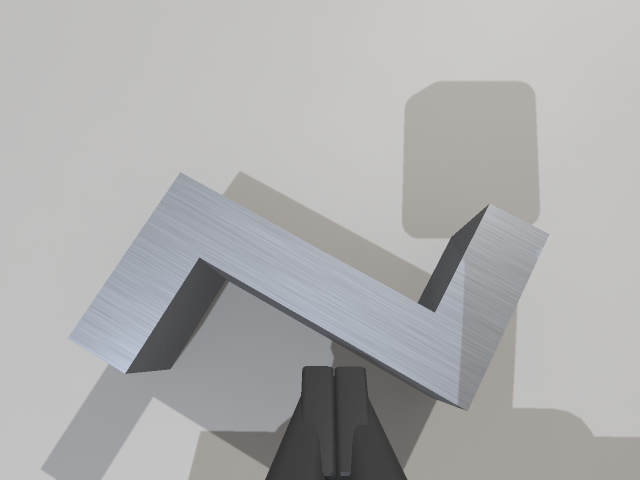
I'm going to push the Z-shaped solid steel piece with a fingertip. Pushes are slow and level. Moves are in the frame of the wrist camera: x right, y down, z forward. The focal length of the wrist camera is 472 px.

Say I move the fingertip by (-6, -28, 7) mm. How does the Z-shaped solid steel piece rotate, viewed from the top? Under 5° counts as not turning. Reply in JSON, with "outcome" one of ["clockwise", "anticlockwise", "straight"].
{"outcome": "anticlockwise"}
